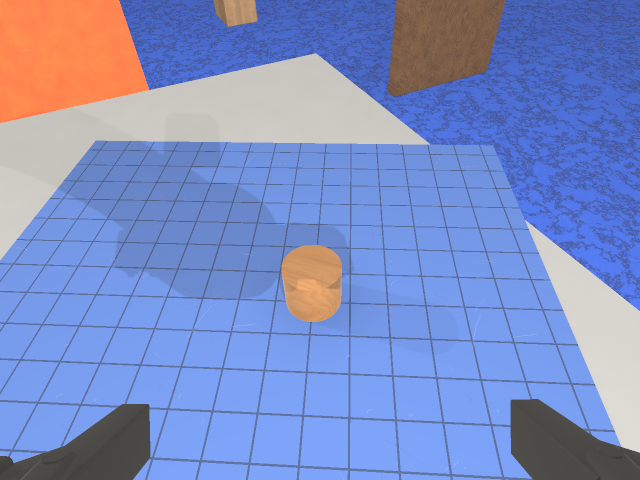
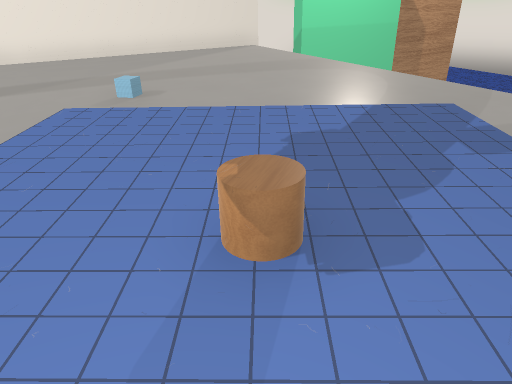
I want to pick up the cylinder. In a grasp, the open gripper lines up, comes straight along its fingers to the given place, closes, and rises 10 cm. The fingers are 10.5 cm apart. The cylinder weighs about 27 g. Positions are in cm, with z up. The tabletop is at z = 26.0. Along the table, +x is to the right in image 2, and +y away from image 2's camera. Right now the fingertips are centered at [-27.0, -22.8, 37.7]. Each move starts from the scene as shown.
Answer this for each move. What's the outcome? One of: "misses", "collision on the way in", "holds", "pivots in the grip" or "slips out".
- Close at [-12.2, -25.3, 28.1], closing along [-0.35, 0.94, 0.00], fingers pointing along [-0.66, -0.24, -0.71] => collision on the way in
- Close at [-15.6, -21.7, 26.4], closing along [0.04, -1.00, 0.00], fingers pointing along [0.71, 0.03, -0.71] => collision on the way in
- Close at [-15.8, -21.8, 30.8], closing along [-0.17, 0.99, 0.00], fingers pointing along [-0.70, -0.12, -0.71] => misses
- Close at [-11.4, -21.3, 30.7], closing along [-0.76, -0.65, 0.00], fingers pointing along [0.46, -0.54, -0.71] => misses
